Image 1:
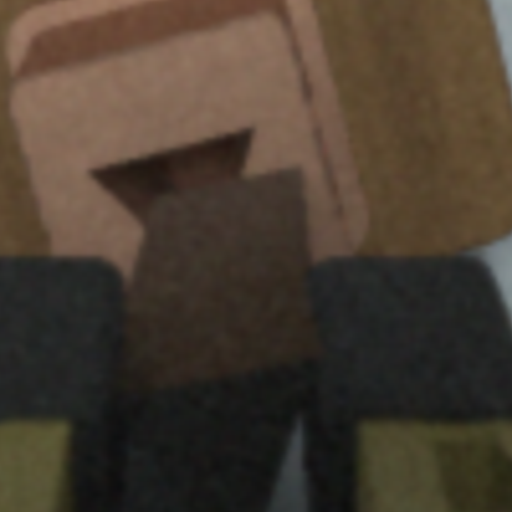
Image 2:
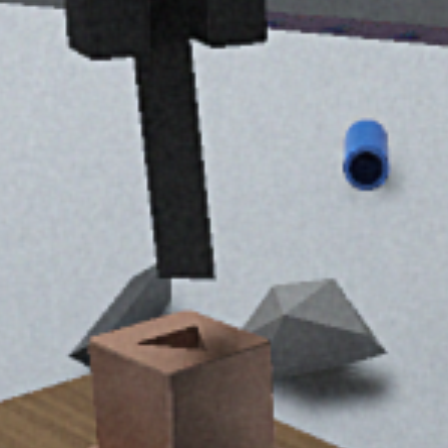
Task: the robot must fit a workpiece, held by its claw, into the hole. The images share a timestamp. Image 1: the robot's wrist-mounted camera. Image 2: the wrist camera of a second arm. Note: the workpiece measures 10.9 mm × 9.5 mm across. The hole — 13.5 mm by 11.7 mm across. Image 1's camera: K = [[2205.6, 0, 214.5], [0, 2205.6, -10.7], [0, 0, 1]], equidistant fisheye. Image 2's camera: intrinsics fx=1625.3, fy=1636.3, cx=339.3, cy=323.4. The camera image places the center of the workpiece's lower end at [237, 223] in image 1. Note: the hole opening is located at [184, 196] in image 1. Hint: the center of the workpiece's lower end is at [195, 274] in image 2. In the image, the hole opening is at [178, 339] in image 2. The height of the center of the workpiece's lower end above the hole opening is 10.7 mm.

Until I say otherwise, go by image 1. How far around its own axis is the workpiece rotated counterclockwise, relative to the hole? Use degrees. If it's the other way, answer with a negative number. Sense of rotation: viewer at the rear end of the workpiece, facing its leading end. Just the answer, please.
-2.7
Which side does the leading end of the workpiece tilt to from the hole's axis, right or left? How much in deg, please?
right, 1.1°
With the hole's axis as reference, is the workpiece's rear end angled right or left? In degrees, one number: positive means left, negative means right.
1.1
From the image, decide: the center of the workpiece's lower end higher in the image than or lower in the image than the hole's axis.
higher
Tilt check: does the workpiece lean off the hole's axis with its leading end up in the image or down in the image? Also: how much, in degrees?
down, 4.2°
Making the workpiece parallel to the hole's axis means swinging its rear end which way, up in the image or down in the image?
down
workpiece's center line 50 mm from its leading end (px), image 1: [223, 417]
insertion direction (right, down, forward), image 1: [0.01, -0.16, 0.99]
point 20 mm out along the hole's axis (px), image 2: [170, 225]
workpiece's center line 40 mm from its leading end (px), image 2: [169, 34]
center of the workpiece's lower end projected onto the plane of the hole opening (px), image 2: [199, 333]
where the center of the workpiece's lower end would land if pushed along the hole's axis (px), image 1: [237, 186]
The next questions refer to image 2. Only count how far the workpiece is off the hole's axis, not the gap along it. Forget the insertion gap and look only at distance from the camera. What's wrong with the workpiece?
Too far from the camera.
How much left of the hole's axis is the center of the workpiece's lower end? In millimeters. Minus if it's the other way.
-3.5
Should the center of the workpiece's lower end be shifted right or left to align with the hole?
left
